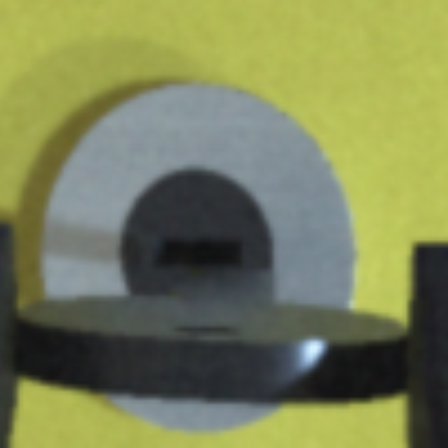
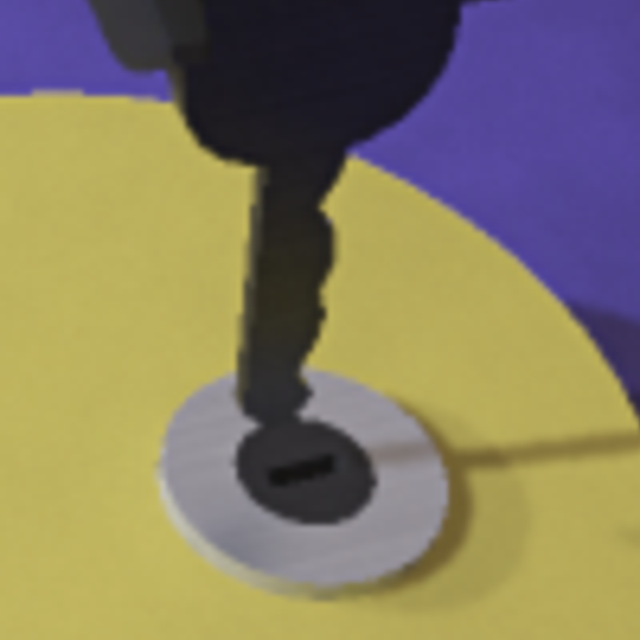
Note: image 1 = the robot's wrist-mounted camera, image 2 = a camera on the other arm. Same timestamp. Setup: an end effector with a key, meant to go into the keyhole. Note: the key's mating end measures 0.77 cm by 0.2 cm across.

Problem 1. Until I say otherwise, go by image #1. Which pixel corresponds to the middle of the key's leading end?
(229, 280)
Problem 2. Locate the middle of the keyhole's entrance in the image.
(196, 253)
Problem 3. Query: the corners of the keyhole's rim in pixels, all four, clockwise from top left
(151, 238), (241, 239), (241, 267), (151, 266)
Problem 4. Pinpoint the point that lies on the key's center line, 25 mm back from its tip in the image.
(221, 310)
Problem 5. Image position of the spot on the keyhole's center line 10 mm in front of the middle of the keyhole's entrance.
(176, 263)
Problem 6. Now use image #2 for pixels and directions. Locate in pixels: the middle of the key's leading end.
(275, 417)
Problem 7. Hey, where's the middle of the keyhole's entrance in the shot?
(305, 470)
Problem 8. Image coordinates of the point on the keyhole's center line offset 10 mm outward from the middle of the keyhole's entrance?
(326, 398)
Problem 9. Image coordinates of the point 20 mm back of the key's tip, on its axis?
(291, 266)
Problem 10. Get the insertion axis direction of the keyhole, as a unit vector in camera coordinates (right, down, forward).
[-0.16, 0.70, 0.69]
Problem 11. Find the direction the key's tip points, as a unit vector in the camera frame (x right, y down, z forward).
[-0.05, 0.67, 0.74]
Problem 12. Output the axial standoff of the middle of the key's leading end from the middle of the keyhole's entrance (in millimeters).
7 mm
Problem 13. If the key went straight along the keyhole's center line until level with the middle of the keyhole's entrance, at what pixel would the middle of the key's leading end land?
(261, 468)
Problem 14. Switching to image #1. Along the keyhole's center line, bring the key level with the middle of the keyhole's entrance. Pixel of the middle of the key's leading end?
(242, 272)
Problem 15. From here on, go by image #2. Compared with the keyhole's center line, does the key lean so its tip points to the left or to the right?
Right
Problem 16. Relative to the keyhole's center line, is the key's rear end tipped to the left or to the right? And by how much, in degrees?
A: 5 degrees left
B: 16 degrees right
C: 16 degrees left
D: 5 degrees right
A
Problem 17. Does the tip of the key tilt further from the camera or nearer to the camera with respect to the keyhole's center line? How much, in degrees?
Further, 5 degrees
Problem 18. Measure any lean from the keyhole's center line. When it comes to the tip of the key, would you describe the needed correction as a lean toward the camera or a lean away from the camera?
Toward
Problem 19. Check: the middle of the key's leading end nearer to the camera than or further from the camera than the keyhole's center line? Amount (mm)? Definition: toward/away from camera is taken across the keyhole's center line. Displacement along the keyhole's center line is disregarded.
Nearer, 1 mm
